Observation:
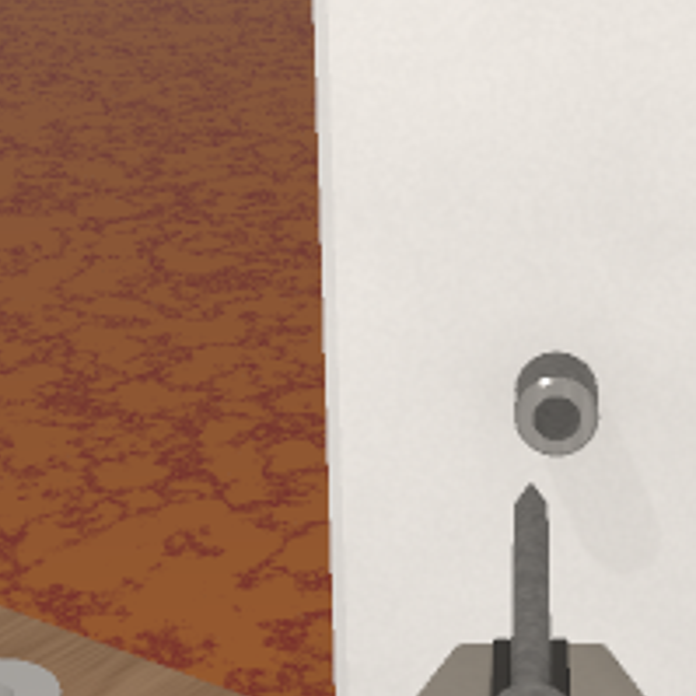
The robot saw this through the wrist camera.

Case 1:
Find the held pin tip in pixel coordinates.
x=530, y=485
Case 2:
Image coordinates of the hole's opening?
x=556, y=418
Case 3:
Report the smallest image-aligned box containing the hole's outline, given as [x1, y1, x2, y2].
[532, 396, 580, 440]
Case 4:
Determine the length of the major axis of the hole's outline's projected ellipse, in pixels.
48 px
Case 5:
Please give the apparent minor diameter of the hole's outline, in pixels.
44 px
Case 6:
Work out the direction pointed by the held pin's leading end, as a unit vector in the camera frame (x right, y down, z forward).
[-0.01, -0.29, 0.96]
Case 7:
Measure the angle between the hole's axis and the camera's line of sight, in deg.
23°
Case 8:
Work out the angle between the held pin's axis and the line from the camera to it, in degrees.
27°
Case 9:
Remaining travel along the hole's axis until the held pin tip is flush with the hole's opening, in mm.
12.4 mm
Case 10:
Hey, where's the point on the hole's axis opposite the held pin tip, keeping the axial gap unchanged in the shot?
x=557, y=477
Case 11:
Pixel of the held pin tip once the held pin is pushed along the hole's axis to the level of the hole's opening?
x=531, y=425
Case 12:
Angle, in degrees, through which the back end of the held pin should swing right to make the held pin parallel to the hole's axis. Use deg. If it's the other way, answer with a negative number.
0
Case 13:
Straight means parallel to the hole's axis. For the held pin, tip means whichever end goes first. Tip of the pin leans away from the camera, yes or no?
No
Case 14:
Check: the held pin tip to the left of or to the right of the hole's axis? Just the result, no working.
left
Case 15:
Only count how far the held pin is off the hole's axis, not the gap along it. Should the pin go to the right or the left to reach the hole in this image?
The right
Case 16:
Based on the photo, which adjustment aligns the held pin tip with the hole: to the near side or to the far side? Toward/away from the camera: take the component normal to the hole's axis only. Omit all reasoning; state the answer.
near side
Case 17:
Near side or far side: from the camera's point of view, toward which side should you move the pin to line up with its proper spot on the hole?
Near side
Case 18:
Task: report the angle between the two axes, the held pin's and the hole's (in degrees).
2°
